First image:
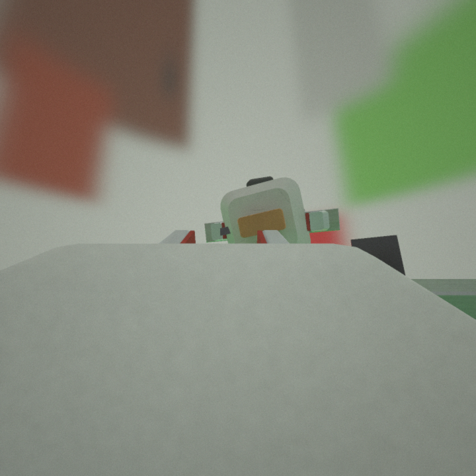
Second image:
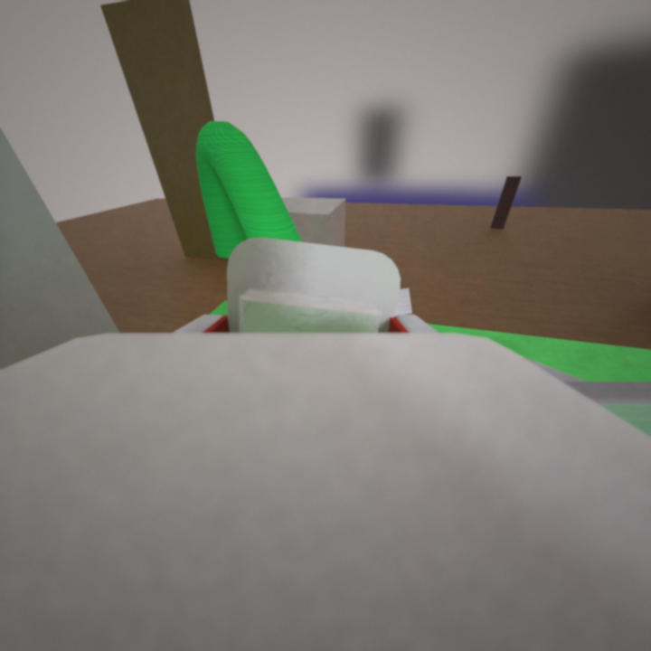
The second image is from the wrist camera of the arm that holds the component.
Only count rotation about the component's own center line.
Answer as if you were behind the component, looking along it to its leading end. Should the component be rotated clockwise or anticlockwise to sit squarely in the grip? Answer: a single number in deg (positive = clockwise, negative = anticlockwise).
-6
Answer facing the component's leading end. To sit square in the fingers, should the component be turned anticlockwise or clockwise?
clockwise
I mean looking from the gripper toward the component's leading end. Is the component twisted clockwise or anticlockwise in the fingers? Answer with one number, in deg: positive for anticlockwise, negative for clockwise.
-6
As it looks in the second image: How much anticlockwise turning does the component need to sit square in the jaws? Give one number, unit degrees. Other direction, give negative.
6
